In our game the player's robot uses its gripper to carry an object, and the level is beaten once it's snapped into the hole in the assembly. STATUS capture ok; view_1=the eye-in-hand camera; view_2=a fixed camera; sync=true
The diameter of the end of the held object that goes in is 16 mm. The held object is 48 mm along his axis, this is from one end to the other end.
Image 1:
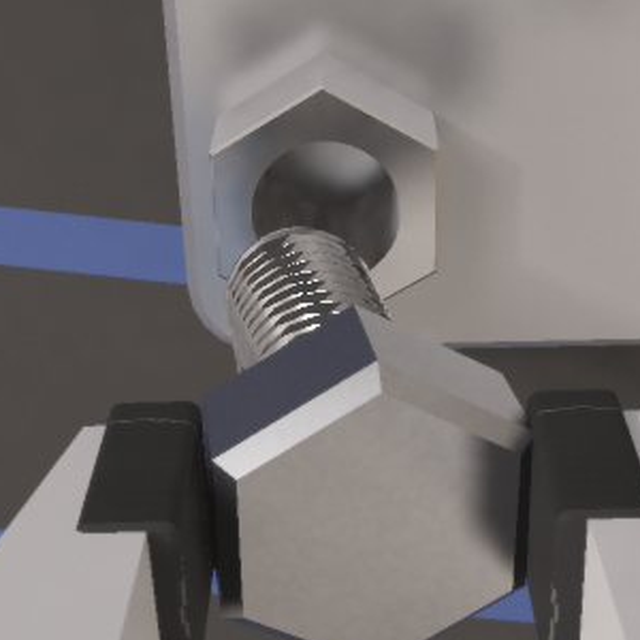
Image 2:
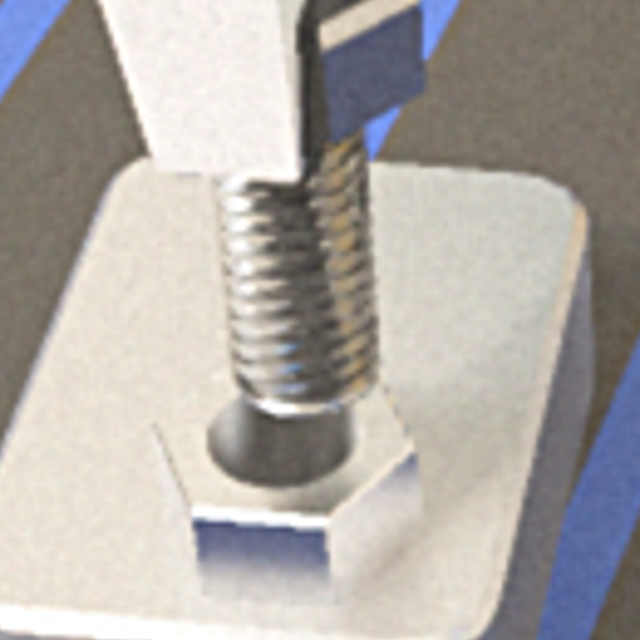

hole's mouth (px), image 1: (326, 214)
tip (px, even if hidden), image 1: (297, 294)
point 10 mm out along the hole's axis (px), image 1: (325, 248)
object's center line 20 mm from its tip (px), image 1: (325, 377)
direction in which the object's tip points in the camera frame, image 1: [-0.17, -0.50, 0.85]
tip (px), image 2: (306, 377)
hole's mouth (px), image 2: (283, 434)
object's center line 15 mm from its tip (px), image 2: (297, 257)
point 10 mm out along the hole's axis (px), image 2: (274, 368)
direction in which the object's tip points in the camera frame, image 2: [-0.04, 0.83, 0.55]
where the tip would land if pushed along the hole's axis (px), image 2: (317, 457)
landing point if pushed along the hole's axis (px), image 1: (300, 251)

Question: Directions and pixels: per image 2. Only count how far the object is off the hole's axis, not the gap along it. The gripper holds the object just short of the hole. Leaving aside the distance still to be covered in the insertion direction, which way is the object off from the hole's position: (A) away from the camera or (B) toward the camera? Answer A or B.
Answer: B

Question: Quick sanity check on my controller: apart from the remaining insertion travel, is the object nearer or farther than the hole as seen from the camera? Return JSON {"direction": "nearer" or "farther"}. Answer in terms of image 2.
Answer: {"direction": "nearer"}

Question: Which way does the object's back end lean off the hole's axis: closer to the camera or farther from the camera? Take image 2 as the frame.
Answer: farther

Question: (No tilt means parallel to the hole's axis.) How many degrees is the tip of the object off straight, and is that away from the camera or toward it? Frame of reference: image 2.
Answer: 9°, toward the camera

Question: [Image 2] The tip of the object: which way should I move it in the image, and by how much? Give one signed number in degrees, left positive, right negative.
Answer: -2°

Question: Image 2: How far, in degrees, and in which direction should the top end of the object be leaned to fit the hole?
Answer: 2° to the left

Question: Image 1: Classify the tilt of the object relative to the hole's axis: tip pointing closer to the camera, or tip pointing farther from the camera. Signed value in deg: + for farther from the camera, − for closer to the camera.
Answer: 1

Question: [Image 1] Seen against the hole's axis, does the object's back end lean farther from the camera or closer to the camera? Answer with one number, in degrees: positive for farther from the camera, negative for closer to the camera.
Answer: -1
